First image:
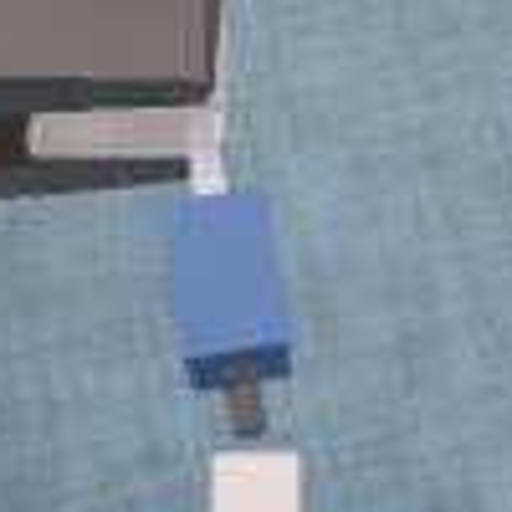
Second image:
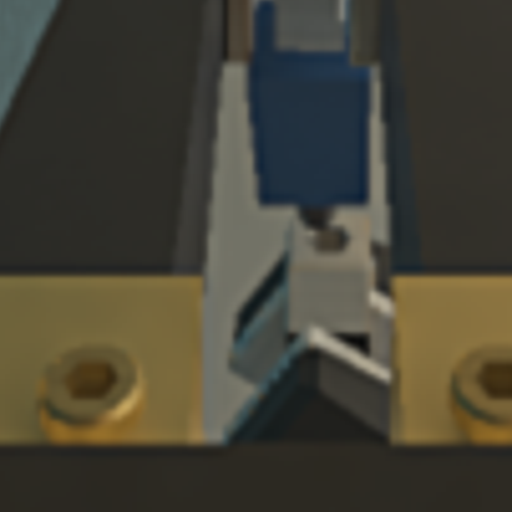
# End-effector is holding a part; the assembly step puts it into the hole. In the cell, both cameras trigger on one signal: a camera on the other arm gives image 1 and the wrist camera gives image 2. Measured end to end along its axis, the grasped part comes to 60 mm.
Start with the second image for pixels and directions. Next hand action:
Swing the part's back end 2 deg right and 9 deg away from the camera, pivoting on its tip. Roll it 3 deg counterclockwise, as seen from its back end. Move the part 1.2 mm right and 0.6 mm away from the camera. Then guide it straight in.
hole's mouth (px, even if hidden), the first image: [255, 462]
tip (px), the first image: [250, 432]
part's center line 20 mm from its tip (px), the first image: [217, 236]
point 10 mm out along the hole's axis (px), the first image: [255, 356]
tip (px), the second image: [317, 216]
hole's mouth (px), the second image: [329, 239]
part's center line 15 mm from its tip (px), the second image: [313, 96]
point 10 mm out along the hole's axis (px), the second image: [330, 149]
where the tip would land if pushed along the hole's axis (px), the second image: [316, 243]
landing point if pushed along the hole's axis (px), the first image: [250, 465]
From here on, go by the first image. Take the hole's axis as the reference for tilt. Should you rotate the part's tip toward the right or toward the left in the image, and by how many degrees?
Toward the left, 9°
